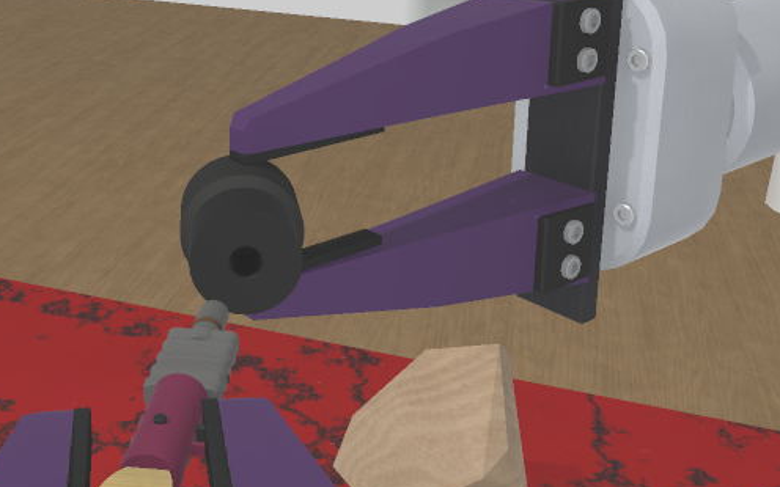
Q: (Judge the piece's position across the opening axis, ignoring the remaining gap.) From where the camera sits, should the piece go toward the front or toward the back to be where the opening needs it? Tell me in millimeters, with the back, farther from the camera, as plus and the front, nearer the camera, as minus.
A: -4.5 mm
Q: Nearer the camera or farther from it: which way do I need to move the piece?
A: Nearer the camera.
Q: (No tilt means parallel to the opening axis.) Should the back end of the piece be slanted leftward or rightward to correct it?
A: It should be slanted rightward.
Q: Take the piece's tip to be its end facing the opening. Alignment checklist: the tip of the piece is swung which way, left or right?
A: right
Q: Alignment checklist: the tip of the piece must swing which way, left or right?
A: left
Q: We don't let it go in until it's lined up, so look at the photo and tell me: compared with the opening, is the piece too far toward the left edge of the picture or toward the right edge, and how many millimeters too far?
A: Toward the left edge, 5.3 mm
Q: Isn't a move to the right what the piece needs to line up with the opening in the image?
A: Yes
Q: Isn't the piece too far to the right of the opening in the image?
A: No
